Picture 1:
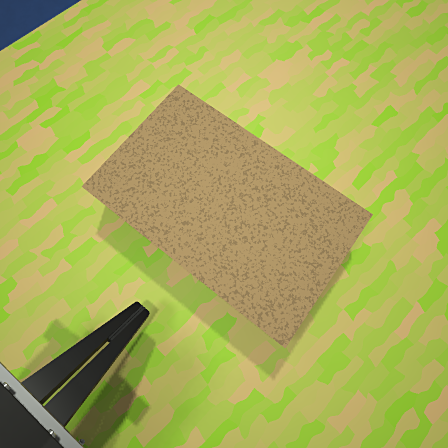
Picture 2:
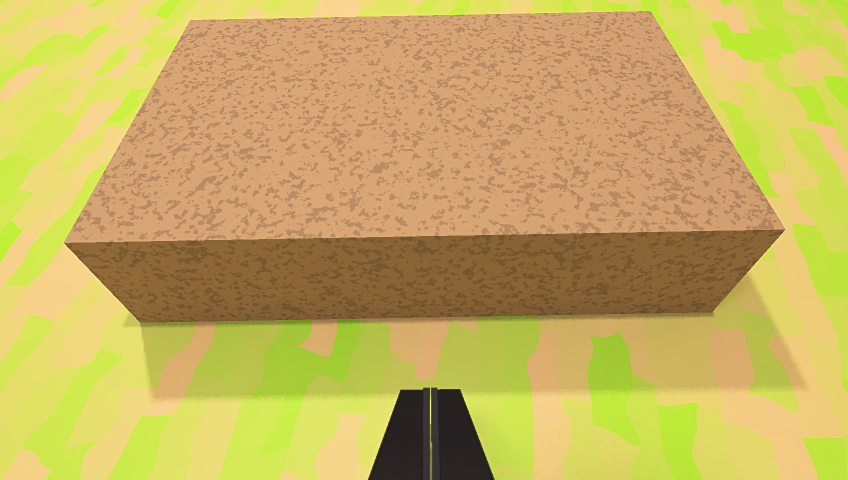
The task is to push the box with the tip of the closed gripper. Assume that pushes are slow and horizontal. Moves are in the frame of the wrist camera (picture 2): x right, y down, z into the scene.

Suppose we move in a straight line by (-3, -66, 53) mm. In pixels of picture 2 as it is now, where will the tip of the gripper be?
(420, 165)

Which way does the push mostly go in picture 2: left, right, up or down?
up

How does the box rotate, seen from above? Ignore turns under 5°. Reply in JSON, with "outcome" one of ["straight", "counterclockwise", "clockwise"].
{"outcome": "straight"}

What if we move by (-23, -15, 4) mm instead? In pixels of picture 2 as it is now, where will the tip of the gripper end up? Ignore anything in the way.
(341, 338)

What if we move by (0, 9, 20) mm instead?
(429, 406)

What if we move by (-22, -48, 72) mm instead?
(372, 218)

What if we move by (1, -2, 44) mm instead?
(430, 353)

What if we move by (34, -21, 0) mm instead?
(569, 315)

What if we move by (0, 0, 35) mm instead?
(429, 364)
